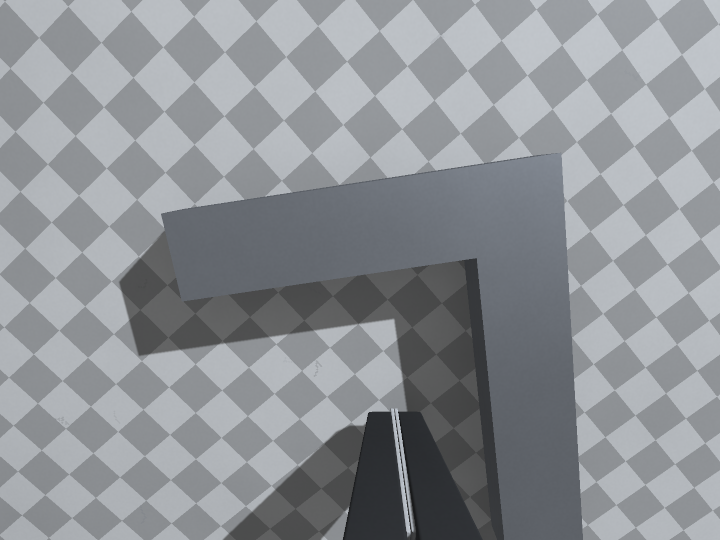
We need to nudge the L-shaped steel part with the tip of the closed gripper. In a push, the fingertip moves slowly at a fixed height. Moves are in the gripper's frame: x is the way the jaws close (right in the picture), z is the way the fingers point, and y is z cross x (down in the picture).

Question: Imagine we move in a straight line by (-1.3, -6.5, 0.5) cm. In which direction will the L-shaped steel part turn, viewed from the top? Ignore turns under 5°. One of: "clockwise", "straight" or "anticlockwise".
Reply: clockwise

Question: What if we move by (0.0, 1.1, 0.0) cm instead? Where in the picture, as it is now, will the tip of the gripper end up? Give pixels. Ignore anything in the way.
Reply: (392, 459)

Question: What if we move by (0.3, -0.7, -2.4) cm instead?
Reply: (414, 466)

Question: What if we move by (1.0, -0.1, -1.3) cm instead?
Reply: (440, 450)

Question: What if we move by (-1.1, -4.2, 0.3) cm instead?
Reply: (352, 274)
